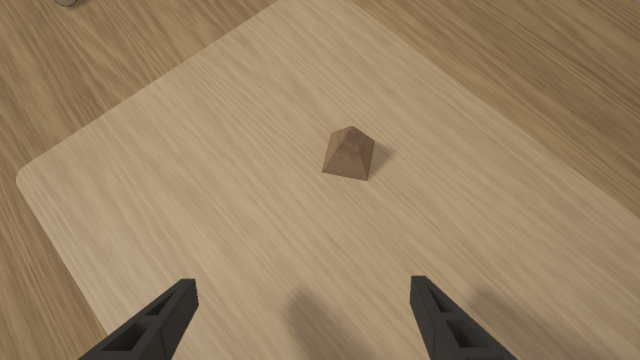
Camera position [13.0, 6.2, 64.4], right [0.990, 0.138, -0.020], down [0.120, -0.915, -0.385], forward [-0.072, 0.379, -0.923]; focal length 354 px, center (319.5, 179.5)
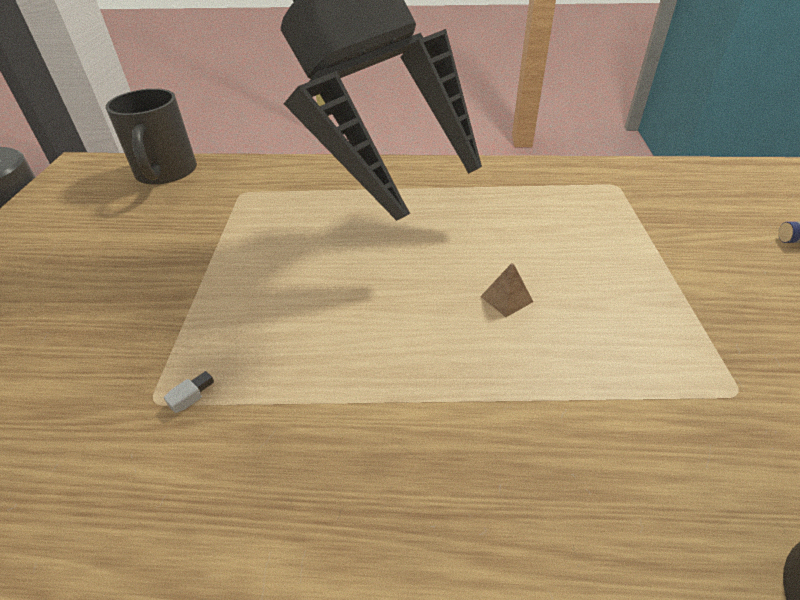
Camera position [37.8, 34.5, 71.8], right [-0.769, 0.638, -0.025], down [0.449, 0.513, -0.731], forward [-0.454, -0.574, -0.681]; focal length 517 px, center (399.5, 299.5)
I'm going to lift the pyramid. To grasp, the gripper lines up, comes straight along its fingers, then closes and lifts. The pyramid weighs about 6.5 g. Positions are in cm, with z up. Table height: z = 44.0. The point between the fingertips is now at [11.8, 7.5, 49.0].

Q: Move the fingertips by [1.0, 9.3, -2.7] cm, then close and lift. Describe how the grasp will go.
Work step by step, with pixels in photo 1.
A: Open fingertips: [272, 134] and [424, 131]
Their height above the table: 2.3 cm
Way in: clear.
The fingers overlap it by 1.2 cm from their tips.
Width at the pads: 1.4 cm
Once gripped, the pads press on it about 25° from head-on.
Weight: about 6.5 g
Center of mass: [349, 149]
The pads can hold that.
Answer: It's held firmly, and lifts cleanly.
